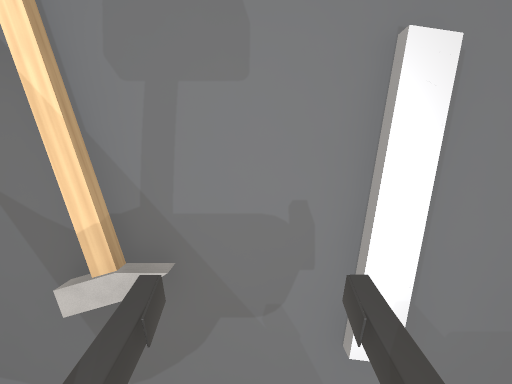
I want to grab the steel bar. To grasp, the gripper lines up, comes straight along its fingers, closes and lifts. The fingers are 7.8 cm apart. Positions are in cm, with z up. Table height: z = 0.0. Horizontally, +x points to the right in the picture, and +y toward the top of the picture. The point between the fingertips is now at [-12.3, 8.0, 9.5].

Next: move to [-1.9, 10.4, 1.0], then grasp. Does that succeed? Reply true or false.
true

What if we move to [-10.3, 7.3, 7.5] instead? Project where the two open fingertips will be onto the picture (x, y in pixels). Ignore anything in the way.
[215, 285] and [370, 285]

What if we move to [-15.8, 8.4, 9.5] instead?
[81, 280] and [262, 279]
